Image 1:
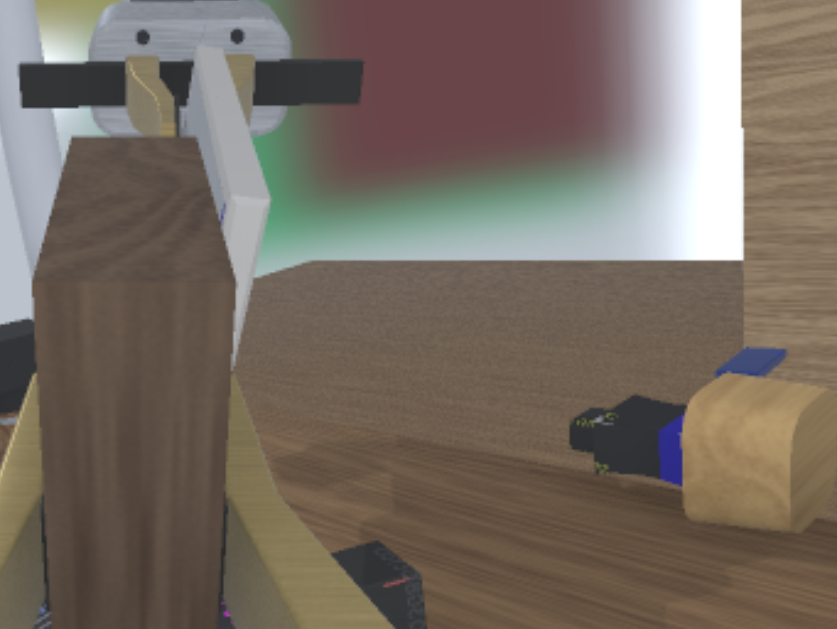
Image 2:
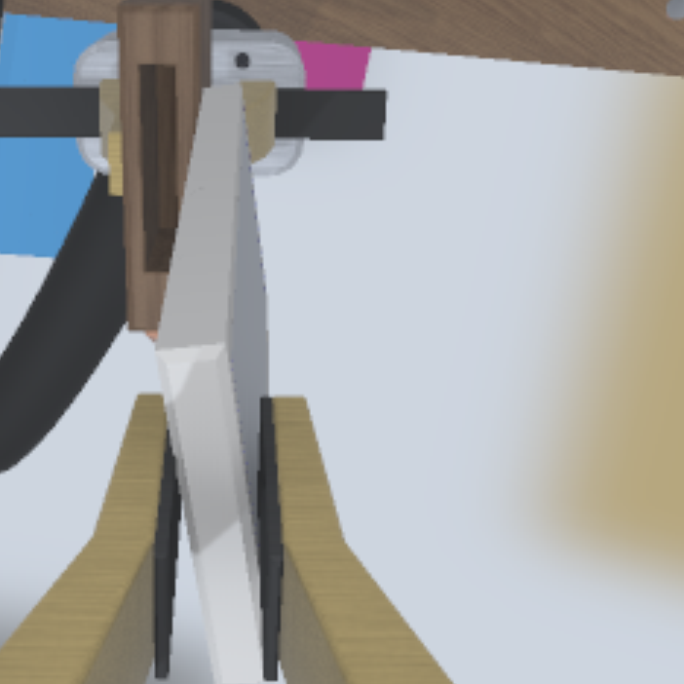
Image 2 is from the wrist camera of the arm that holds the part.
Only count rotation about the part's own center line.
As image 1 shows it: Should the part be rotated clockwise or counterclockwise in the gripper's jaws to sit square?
counterclockwise
